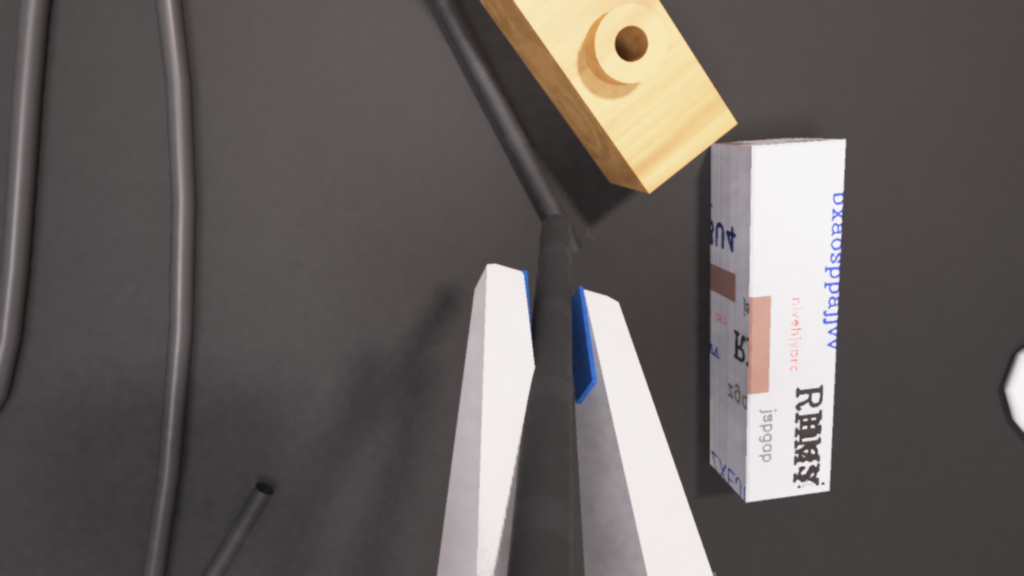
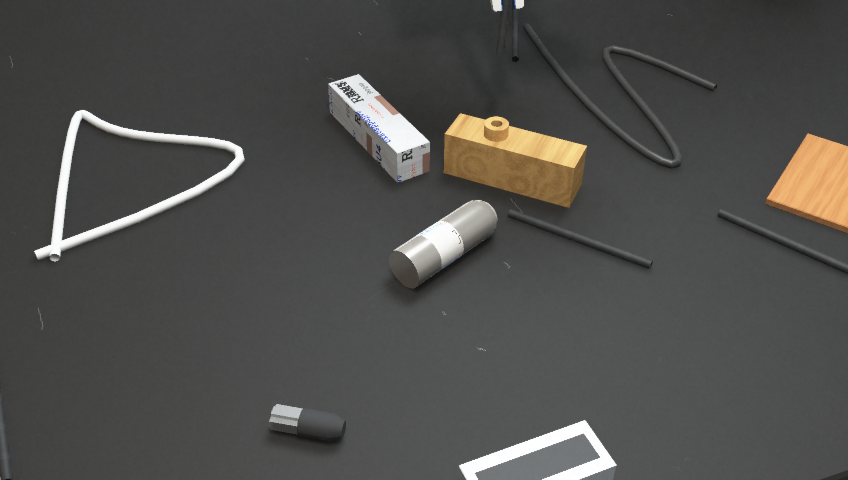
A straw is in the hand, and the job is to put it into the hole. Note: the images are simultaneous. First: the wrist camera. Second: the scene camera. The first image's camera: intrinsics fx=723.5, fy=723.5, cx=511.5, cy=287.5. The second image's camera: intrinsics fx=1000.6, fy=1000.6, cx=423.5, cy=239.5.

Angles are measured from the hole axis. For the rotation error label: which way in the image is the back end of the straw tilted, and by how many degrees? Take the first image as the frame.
Left, 13°
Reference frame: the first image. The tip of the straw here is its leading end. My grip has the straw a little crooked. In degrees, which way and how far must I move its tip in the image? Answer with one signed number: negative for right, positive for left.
13°
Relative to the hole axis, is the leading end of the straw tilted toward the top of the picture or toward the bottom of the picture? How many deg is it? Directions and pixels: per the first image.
Up, 14°
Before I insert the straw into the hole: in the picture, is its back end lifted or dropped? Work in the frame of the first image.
Dropped
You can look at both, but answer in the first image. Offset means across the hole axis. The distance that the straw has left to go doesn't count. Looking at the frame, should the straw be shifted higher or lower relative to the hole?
Higher
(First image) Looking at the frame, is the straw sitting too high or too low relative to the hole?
Too low
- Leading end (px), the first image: [556, 228]
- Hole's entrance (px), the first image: [631, 43]
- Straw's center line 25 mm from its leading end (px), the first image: [553, 290]
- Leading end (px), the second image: [499, 53]
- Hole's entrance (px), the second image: [496, 123]
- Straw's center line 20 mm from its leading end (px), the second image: [503, 23]
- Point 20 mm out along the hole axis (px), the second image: [498, 97]
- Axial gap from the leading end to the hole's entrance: 28 mm
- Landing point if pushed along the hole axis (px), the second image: [497, 89]
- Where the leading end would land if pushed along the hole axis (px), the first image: [529, 210]
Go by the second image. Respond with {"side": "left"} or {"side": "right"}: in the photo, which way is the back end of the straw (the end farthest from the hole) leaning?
{"side": "right"}
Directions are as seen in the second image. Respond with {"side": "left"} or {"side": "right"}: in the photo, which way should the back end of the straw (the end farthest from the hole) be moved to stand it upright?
{"side": "left"}
